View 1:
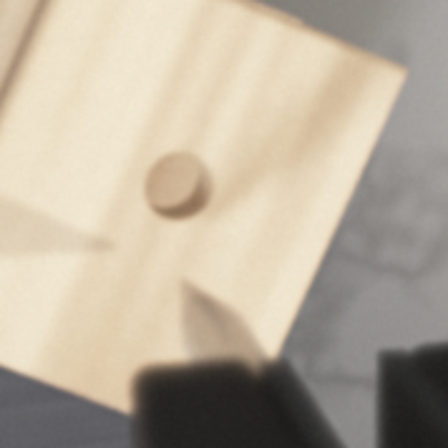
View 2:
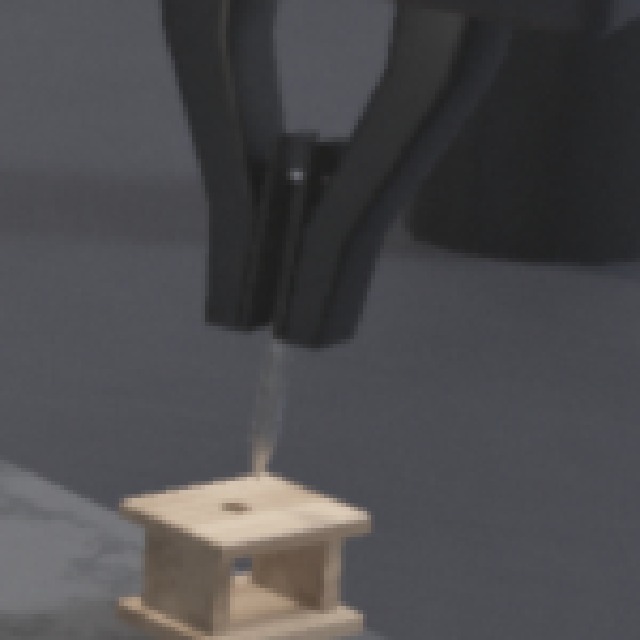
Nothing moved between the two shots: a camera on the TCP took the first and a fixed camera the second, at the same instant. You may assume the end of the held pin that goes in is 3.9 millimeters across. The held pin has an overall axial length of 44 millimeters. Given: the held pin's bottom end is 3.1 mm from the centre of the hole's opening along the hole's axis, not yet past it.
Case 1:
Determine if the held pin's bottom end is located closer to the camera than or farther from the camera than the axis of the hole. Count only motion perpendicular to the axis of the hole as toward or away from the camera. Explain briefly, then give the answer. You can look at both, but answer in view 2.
View 2: tip at (256, 479), hole at (235, 507)
View 1: tip at (184, 282), hole at (178, 186)
Let g be the gap along the axis, d the offset away from view 2's camera, and s the offset to the right in view 2
s ≈ 2.8 mm
In view 2 it looks 4.2 mm out along the axis: 0.96 g + 0.29 d = 4.2
In view 1 it looks 4.0 mm out along the axis: 0.46 g + 0.83 d - 0.32 s = 4.0
Solving: g = 3.1 mm, d = 4.2 mm
Answer: farther
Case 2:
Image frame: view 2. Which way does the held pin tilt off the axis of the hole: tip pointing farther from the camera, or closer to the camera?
closer
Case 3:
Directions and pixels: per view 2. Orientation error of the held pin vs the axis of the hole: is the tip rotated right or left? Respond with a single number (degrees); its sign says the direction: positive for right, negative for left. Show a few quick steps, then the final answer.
Tip at (256, 479)
10 mm back along its center line: (268, 411)
If it were straight, that would be at (261, 411)
The difference has a component of 7.4 px right
At about 6.98 px/mm, that's 7.4 / 6.98 = 1.1 mm
Its back end leans asin(1.1 / 10) = 6° that way, so its tip points left
Answer: -6
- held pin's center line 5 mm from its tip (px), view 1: (210, 326)
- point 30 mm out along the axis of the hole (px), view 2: (248, 299)
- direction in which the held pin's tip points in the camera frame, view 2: [-0.16, 0.92, 0.36]
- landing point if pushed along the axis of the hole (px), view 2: (255, 500)
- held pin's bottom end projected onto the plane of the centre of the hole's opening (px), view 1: (166, 262)
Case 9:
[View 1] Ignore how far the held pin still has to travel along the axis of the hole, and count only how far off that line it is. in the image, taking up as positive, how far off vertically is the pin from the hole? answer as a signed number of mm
-5.0 mm
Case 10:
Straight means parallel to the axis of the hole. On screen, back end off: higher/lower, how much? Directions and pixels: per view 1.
Lower, 7°
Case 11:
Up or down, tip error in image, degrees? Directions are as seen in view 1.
Up 7°
